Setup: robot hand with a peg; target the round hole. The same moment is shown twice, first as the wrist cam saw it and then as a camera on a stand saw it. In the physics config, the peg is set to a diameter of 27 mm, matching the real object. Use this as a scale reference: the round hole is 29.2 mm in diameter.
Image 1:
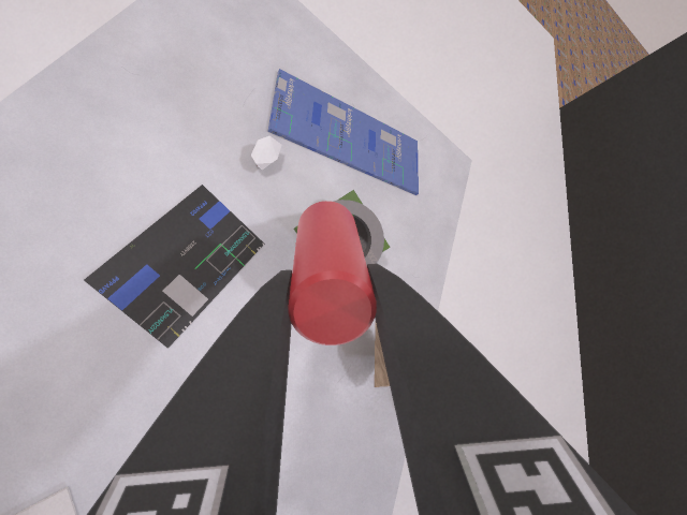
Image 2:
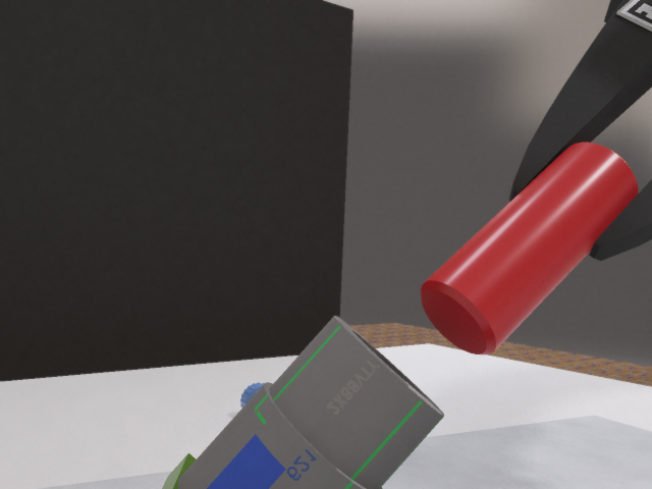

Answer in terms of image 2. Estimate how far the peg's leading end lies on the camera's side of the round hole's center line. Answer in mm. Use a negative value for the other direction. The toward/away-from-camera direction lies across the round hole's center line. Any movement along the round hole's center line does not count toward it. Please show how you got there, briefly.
Tip at (452, 322), round hole at (389, 364)
Gap along the axis ≈ 20.9 mm
Pushed straight in, it lands at (403, 378)
Its miss has a component of 1.3 px towards the camera
Scale that way ≈ 0.14 px/mm
Offset = 1.3 / 0.14 = 9.3 mm
Answer: 9.3

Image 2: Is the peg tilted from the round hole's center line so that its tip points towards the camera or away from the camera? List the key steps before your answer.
If it were straight, the peg would be seen about 94° from end-on
It's seen about 114° from end-on
Its back end leans 114 - 94 = 20° away from the camera, so its tip points towards the camera
Answer: towards

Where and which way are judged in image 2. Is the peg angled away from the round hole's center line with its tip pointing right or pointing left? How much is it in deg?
3° left
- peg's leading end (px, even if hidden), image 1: (326, 227)
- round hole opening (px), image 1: (343, 240)
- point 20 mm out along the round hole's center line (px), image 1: (344, 241)
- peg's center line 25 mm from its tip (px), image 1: (328, 248)
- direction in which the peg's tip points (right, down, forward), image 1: [-0.06, -0.41, 0.91]
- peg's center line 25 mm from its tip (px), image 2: (508, 267)
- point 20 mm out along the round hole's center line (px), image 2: (435, 313)
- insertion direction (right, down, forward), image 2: [-0.67, 0.74, -0.02]
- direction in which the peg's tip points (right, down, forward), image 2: [-0.71, 0.61, -0.36]
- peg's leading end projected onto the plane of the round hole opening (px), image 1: (328, 227)
